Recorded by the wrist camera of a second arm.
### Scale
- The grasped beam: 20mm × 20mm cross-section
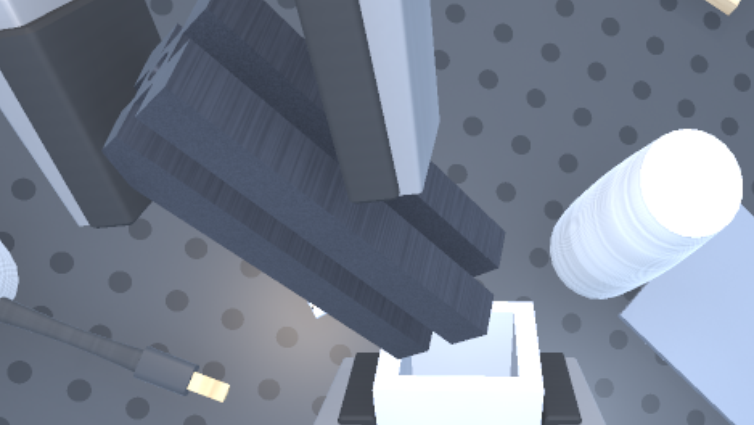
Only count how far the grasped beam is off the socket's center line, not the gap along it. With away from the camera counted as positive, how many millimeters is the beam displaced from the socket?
-2.0 mm

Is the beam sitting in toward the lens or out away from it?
in

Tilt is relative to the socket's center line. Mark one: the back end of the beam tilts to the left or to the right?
left

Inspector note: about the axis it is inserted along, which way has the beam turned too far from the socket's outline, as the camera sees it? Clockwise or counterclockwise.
clockwise

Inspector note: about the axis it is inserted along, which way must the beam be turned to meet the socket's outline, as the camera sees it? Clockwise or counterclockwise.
counterclockwise

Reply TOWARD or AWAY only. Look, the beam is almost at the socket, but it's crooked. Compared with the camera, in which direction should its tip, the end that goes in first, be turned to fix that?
TOWARD

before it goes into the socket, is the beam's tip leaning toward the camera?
no

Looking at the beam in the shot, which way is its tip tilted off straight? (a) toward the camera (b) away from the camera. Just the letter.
b

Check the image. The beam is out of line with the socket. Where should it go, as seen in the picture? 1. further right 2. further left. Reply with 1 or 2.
1

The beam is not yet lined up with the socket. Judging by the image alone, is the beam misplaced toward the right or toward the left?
Toward the left

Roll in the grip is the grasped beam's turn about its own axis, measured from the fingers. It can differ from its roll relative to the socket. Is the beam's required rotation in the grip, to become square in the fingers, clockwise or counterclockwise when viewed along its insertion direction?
Counterclockwise

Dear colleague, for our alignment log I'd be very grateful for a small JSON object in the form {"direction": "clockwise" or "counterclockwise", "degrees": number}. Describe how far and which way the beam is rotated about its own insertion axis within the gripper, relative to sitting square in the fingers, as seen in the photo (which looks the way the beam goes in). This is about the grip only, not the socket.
{"direction": "clockwise", "degrees": 10}

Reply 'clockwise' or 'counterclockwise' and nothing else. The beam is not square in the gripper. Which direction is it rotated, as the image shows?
clockwise
